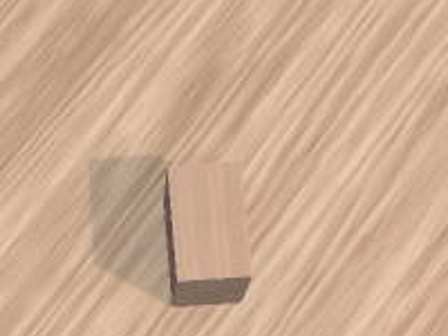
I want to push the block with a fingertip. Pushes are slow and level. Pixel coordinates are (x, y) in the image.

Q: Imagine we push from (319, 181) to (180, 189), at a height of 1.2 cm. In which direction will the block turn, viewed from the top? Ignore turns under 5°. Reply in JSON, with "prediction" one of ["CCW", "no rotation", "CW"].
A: {"prediction": "CCW"}

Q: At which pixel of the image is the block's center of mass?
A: (205, 236)
